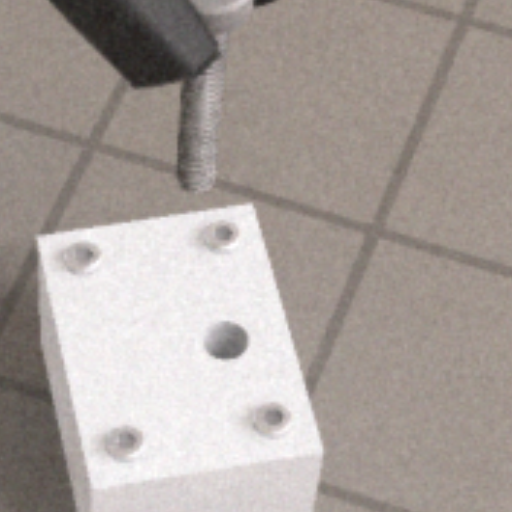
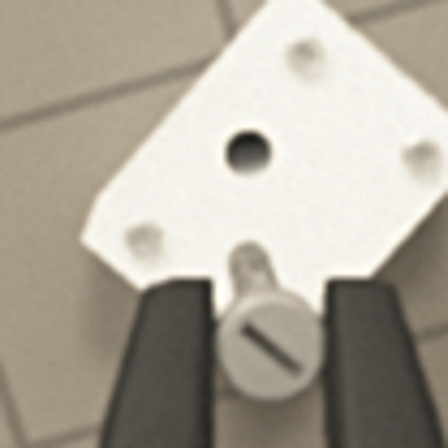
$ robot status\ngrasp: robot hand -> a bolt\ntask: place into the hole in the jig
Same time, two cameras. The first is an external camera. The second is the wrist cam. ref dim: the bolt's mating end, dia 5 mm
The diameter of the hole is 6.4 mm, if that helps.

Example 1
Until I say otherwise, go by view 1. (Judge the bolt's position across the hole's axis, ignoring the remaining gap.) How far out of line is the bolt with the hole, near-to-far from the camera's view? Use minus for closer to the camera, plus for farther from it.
+4 mm

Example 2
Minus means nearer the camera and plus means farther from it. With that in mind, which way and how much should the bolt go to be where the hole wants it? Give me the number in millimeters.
-4 mm

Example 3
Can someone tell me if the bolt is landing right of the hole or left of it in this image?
It's landing left of it.

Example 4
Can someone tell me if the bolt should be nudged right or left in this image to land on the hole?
It should be nudged right.

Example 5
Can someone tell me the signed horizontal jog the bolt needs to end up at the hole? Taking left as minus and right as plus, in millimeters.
+5 mm

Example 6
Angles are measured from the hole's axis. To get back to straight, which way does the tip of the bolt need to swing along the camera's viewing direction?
Toward the camera
